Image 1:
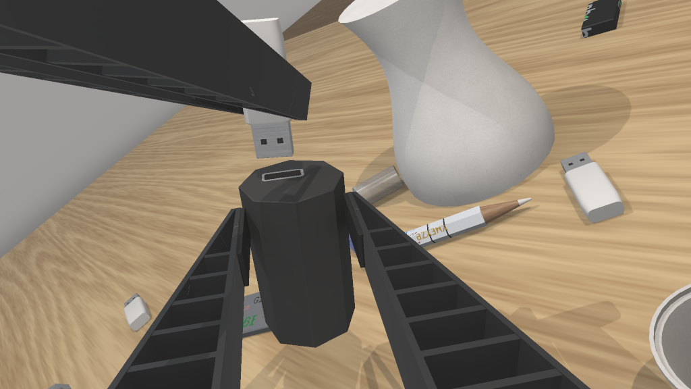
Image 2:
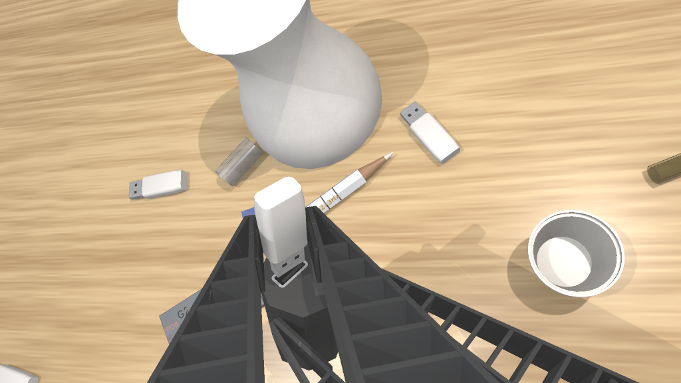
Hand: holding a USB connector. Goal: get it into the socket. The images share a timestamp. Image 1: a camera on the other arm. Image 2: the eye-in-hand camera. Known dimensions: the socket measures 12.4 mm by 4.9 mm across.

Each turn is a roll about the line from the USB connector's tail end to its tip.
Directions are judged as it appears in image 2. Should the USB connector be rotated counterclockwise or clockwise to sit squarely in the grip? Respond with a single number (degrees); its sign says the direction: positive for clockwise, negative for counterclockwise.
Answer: 27
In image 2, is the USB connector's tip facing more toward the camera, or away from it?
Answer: away
